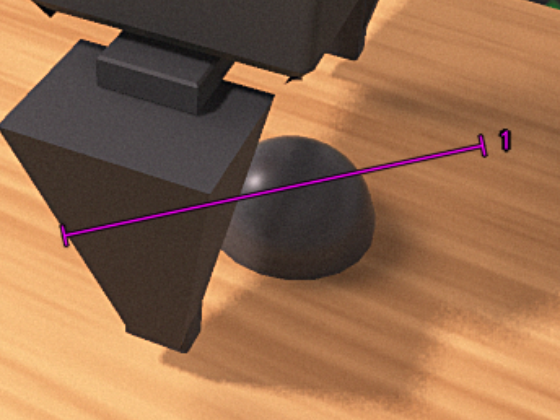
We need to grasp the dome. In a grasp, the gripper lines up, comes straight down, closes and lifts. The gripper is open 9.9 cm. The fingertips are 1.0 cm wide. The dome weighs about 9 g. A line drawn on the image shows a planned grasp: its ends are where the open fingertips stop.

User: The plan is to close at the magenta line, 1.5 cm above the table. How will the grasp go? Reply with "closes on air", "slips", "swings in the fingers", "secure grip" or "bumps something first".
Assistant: slips
